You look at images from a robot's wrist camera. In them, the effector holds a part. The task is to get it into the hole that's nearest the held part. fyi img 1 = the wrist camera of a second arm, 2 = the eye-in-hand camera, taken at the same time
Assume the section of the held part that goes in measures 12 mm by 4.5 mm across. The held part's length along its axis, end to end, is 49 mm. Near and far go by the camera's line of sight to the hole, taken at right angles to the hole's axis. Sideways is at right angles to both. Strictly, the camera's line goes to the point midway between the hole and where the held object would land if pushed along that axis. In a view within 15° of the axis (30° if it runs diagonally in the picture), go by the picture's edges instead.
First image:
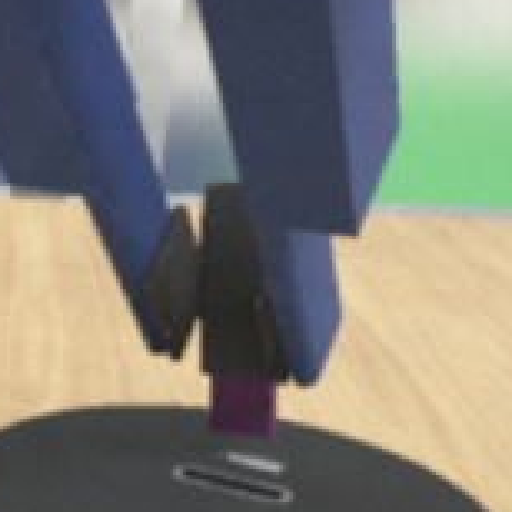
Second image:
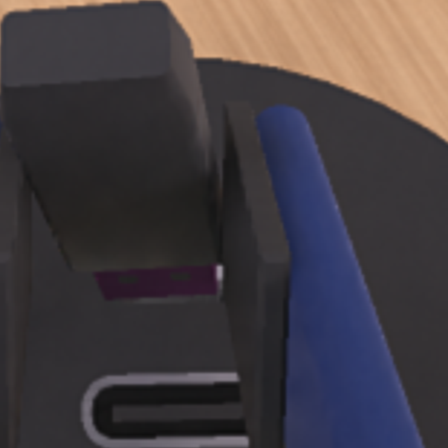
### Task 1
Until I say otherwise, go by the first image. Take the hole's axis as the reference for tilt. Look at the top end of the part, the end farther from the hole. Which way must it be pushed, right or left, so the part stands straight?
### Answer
Right
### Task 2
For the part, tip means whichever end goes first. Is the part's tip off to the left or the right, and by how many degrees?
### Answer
The right, 8°
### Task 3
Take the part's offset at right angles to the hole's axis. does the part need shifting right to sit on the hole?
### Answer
yes
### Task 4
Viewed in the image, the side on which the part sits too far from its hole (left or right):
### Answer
Left
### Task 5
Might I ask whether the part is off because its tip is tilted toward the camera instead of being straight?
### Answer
Yes
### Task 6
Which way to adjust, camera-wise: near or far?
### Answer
Far.
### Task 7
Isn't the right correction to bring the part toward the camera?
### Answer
No
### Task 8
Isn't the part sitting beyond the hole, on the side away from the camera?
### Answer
No
